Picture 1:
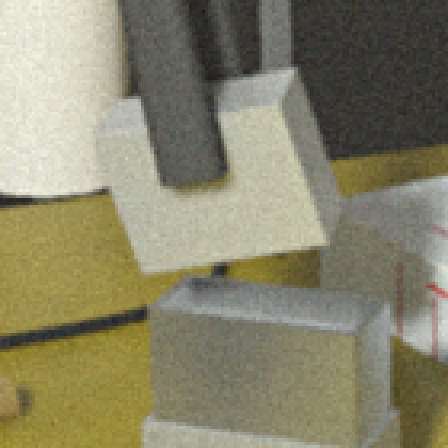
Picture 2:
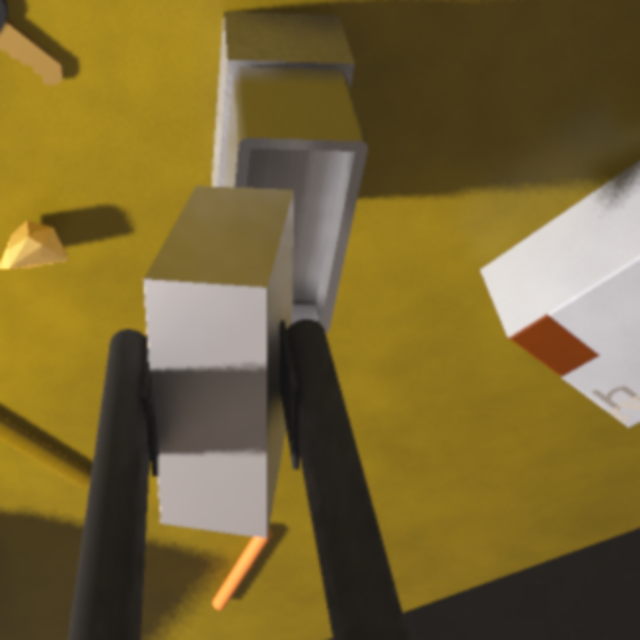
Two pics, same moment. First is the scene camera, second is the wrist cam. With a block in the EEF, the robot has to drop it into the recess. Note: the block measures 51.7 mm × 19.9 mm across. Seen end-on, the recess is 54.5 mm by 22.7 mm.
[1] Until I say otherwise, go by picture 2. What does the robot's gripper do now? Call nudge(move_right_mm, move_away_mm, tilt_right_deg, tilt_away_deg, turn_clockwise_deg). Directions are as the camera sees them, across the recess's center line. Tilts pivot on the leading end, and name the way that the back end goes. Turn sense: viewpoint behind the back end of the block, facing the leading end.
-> nudge(10.7, 4.7, 10, 16, 6)
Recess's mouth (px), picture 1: (270, 304)
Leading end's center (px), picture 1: (243, 240)
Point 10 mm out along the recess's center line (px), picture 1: (269, 268)
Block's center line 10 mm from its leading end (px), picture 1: (231, 207)
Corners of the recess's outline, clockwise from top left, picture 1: (159, 306), (192, 277), (380, 301), (351, 331)
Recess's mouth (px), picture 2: (288, 245)
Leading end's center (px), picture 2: (245, 299)
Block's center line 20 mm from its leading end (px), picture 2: (230, 349)
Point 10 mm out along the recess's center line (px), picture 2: (292, 274)
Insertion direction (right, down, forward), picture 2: [0.02, -0.63, 0.77]
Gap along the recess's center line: 21.7 mm
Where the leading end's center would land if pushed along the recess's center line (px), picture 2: (241, 235)
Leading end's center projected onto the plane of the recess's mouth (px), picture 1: (244, 317)
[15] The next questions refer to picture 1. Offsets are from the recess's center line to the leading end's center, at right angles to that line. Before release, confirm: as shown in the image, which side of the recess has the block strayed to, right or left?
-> Left
